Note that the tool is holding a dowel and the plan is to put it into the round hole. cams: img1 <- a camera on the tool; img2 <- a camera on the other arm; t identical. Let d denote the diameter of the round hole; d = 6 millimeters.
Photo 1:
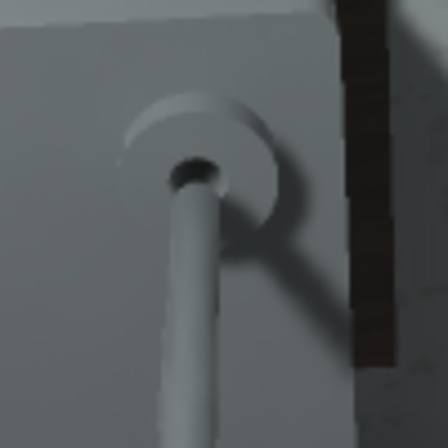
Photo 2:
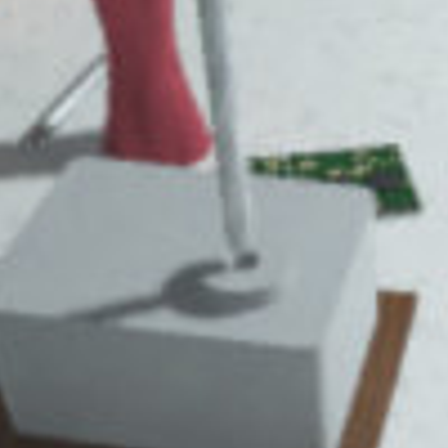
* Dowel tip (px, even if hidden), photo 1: [197, 193]
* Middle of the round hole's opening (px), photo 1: [198, 182]
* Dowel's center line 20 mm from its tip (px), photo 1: [193, 291]
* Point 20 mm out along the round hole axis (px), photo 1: [193, 278]
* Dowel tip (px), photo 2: [241, 251]
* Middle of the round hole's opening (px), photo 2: [242, 260]
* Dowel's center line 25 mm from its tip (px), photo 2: [229, 140]
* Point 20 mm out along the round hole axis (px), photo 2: [233, 174]
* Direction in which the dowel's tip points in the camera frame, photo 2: [-0.02, 0.71, 0.71]
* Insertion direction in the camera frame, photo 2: [-0.02, 0.71, 0.71]
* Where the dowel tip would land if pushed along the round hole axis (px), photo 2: [242, 260]
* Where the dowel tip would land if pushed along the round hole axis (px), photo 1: [198, 182]
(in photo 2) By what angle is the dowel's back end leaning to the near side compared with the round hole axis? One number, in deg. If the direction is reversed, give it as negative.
0
